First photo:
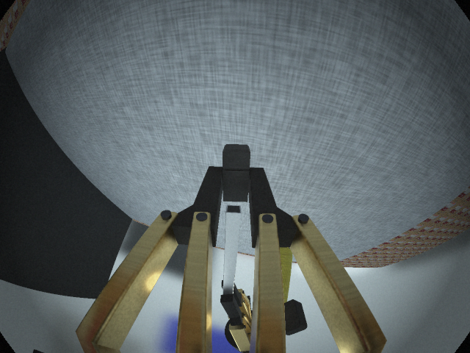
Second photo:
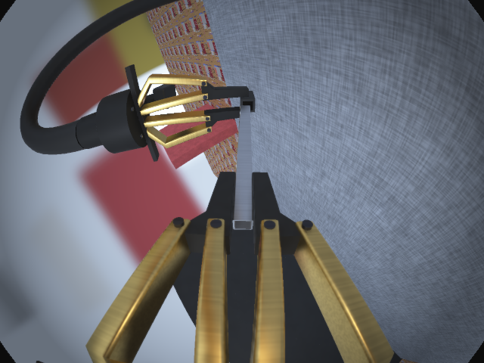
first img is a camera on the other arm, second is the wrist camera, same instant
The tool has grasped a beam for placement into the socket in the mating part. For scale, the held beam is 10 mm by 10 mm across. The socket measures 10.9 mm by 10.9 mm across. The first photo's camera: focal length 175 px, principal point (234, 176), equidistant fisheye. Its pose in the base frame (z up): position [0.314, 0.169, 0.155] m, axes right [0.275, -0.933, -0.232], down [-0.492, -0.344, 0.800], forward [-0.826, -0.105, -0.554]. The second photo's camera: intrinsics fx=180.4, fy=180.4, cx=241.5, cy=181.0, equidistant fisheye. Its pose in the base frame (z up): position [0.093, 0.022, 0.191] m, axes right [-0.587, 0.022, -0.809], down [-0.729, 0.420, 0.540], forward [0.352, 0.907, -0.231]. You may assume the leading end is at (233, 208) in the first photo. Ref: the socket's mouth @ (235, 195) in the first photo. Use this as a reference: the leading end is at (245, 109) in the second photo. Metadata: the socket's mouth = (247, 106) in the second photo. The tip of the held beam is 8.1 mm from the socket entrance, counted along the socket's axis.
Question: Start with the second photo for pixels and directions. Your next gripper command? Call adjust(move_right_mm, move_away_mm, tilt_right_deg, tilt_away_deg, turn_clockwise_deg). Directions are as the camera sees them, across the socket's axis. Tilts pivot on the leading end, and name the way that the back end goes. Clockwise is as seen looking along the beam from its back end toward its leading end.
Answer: adjust(3.5, -0.4, 3, -2, -1)
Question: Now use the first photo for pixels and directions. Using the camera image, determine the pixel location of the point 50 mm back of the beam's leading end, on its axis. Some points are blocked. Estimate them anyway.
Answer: (230, 259)
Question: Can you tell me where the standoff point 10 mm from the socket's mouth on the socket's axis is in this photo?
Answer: (235, 208)
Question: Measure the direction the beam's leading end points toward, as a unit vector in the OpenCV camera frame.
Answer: [0.06, -0.94, -0.35]
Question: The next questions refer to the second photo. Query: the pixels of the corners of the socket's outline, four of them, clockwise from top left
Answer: (242, 101), (253, 101), (252, 110), (242, 110)
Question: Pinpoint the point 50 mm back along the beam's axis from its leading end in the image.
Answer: (244, 135)
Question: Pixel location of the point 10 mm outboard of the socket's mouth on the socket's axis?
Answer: (248, 109)
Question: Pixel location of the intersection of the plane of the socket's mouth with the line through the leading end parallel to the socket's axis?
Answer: (244, 106)
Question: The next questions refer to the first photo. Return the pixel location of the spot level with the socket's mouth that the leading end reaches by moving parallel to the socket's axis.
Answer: (233, 198)
